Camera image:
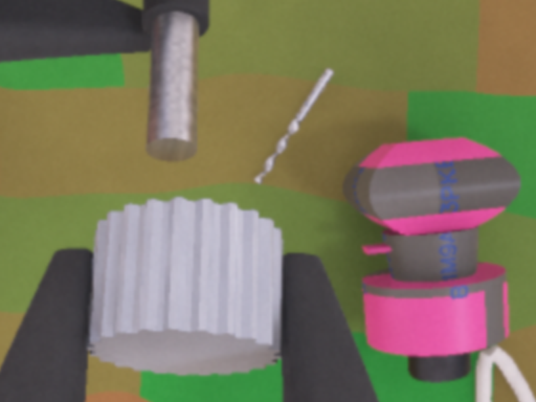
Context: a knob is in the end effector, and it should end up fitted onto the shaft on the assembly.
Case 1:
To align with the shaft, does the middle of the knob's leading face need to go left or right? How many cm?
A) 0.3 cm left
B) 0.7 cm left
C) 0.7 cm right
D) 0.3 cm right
A

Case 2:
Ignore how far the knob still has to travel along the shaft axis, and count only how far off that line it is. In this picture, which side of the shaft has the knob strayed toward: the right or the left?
It has strayed toward the right.

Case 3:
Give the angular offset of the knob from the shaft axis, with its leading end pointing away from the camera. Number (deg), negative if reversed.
1.0

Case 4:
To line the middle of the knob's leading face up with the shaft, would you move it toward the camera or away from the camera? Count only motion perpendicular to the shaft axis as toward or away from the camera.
Toward

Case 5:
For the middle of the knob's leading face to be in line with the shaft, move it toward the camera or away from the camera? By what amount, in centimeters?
Toward, 0.4 cm

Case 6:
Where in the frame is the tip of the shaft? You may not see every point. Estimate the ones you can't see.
(171, 150)

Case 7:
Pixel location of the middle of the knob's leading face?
(188, 237)

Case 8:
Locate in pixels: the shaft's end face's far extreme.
(171, 161)

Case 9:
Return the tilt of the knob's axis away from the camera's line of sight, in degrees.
67.7°

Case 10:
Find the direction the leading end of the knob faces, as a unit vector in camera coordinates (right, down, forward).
[0.04, -0.96, 0.27]

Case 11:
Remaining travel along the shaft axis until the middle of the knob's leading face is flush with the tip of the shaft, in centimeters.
1.4 cm

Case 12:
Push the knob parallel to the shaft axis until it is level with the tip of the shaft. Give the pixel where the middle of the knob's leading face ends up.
(190, 162)

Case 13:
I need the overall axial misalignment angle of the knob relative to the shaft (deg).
1.4°
